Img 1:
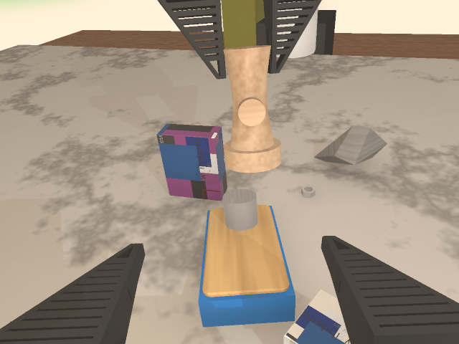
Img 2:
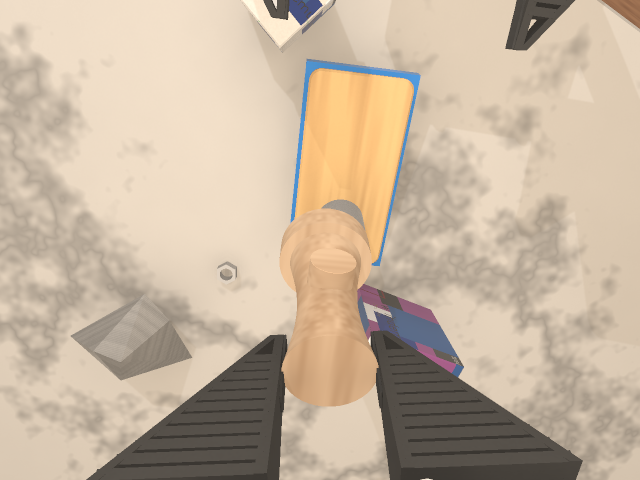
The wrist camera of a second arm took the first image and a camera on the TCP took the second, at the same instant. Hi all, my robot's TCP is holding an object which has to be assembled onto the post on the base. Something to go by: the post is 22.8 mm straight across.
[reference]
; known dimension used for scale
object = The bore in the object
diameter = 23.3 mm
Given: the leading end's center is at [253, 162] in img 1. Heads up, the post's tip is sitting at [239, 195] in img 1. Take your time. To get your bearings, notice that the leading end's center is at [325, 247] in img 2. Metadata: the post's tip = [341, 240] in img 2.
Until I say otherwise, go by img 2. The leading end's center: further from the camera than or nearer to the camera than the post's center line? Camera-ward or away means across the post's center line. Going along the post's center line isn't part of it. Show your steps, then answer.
Img 2: leading end at [325, 247], post at [341, 240]
Img 1: leading end at [253, 162], post at [239, 195]
Let g be the gap along the axis, d the offset away from img 2's camera, and s the offset to the right in img 2
s ≈ -7.3 mm
In img 2 it looks 2.0 mm out along the axis: 0.5 g + 0.87 d + 0.03 s = 2.0
In img 1 it looks 19.7 mm out along the axis: 0.9 g + 0.43 d - 0.09 s = 19.7
Solving: g = 27.5 mm, d = -13.2 mm
Final answer: Nearer
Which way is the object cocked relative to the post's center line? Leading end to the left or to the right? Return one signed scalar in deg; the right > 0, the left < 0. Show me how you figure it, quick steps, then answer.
Leading end at [325, 247]
50 mm back along its center line: [328, 332]
If it were straight, that would be at [328, 332]
The difference has a component of 0.0 px to the left
At about 3.32 px/mm, that's 0.0 / 3.32 = 0.0 mm
Its rear end leans asin(0.0 / 50) = 0° that way
Final answer: 0
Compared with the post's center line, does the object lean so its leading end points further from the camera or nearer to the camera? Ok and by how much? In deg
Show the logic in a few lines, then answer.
If it were straight, the object would be seen about 31° from end-on
It's seen about 31° from end-on
Its rear end leans 31 - 31 = 0°
Final answer: 0°
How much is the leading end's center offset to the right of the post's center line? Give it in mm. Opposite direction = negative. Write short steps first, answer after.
Leading end at [325, 247], post at [341, 240]
Gap along the axis ≈ 27.5 mm
Pushed straight on, it lands at [323, 215]
Its miss has a component of 16.2 px to the left
Scale that way ≈ 2.22 px/mm
Offset = 16.2 / 2.22 = 7.3 mm
Final answer: -7.3
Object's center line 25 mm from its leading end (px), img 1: [250, 122]
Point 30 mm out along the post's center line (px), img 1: [236, 153]
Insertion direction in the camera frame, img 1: [0.08, 0.92, 0.37]
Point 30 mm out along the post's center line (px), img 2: [345, 277]
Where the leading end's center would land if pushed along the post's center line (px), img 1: [255, 202]
